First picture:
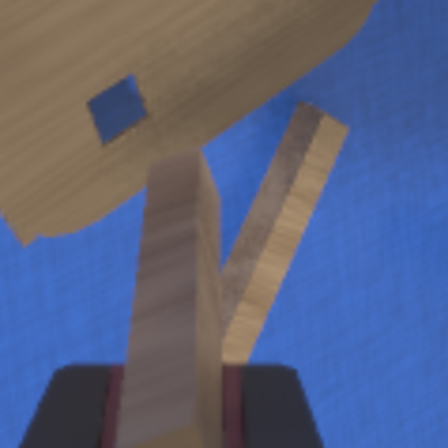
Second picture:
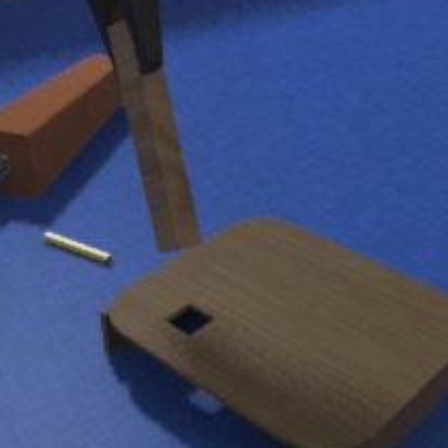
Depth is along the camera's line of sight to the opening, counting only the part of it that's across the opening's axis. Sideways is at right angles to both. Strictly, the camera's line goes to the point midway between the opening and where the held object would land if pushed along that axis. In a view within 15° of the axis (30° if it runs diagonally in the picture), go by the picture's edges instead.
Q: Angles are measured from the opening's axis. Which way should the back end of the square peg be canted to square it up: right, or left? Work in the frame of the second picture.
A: It should be canted right.
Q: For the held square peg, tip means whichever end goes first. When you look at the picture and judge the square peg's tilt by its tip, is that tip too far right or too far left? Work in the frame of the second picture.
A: The tip is too far right.
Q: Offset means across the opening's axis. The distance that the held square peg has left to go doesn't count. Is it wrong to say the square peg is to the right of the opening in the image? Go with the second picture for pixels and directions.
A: Yes
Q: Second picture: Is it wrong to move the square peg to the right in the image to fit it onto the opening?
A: No
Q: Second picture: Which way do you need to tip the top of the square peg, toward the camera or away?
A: toward
